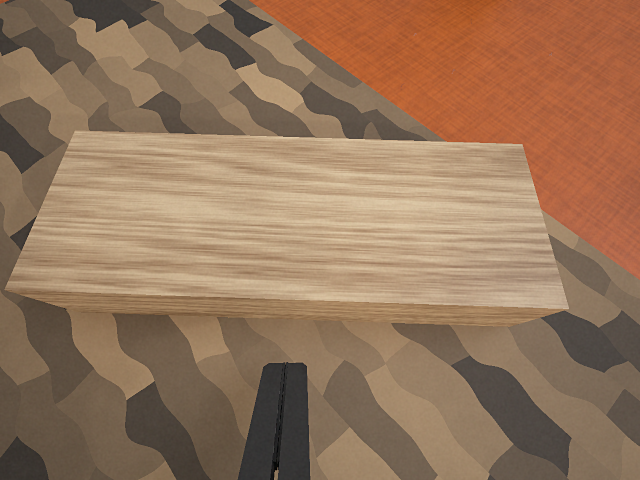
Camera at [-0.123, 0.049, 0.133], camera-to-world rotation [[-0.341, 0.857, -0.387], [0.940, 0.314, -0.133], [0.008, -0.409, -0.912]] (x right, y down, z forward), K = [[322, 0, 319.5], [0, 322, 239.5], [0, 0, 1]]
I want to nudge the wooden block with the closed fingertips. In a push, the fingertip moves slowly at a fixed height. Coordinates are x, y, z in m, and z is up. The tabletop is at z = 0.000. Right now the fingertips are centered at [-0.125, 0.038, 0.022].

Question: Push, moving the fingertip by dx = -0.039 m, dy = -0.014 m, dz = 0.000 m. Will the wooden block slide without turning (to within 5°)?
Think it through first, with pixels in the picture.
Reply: The push goes from [285, 366] to [290, 248].
In the picture, it goes mostly up.
The center of mass is at [295, 229]. Projected to the push's height, it's at [294, 223].
The push's line passes through the center of mass.
Pushing up, through the center of mass, slides it with almost no turn.
Answer: Yes

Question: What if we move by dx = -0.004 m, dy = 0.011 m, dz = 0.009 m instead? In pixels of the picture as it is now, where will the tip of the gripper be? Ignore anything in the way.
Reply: [323, 365]

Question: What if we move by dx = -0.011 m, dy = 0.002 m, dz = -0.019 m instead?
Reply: [305, 341]

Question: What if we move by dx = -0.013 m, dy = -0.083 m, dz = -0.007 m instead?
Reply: [102, 255]
